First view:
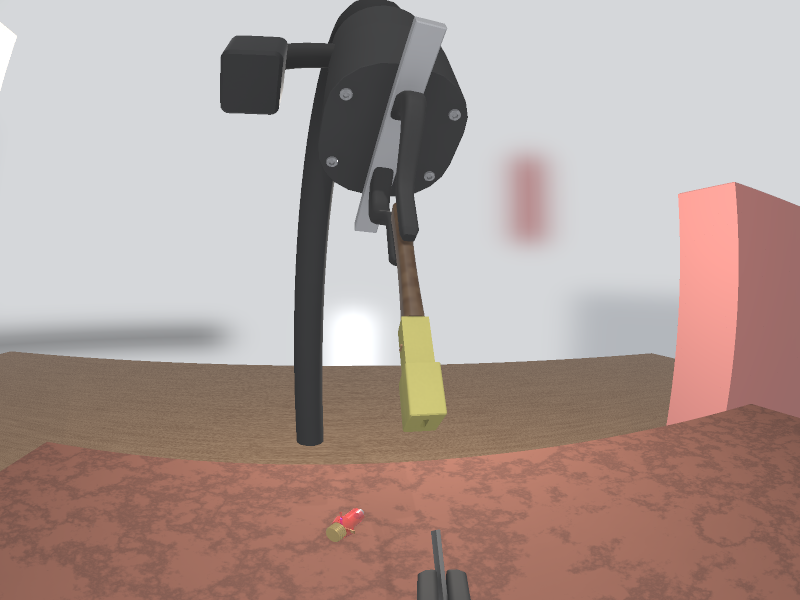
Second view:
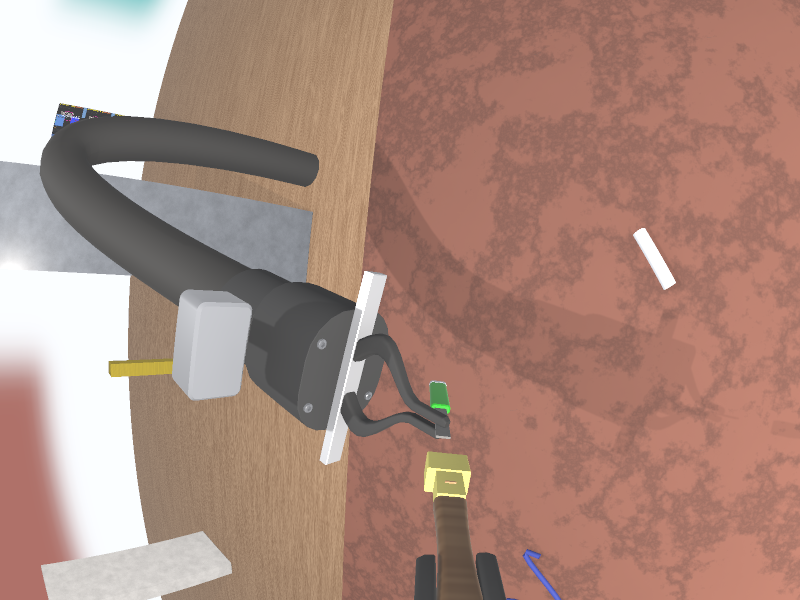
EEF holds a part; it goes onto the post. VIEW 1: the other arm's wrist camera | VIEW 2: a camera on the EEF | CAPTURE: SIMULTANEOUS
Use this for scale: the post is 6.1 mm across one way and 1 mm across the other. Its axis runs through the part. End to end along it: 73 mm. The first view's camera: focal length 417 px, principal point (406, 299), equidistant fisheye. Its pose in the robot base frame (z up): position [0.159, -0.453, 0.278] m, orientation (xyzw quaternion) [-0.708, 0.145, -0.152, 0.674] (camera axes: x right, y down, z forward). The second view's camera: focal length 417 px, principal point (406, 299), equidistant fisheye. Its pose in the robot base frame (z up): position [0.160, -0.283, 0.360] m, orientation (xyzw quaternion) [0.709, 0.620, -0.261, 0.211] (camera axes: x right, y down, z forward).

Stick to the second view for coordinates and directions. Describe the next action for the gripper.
It's lined up and straight, so push it straight on.

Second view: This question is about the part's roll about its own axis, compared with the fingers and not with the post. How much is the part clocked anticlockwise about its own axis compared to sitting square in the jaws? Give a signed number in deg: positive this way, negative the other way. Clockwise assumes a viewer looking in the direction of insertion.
-8

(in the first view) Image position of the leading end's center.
(424, 423)

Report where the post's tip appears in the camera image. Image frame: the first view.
(435, 530)

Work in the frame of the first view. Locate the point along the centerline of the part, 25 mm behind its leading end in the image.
(414, 335)

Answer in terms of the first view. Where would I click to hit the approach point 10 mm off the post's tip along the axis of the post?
(430, 489)

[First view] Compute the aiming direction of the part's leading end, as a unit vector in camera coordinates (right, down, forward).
[0.09, 0.83, -0.55]

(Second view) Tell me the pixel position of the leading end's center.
(445, 464)

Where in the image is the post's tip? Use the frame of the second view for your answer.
(443, 437)

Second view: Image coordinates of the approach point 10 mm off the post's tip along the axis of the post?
(444, 446)

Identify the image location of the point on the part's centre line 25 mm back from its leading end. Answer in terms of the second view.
(449, 499)

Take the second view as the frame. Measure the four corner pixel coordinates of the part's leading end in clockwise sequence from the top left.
(427, 450), (467, 454), (463, 477), (423, 473)

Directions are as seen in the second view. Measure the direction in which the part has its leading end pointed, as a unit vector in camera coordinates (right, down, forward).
[0.04, -0.04, 1.00]

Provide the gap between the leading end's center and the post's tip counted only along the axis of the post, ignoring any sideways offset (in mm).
26 mm

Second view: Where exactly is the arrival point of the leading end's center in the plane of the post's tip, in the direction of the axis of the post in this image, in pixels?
(442, 437)

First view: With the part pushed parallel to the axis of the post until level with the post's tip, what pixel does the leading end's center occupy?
(435, 530)

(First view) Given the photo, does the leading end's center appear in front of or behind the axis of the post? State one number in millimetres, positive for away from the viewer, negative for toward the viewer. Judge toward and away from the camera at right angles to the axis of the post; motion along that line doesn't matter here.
0
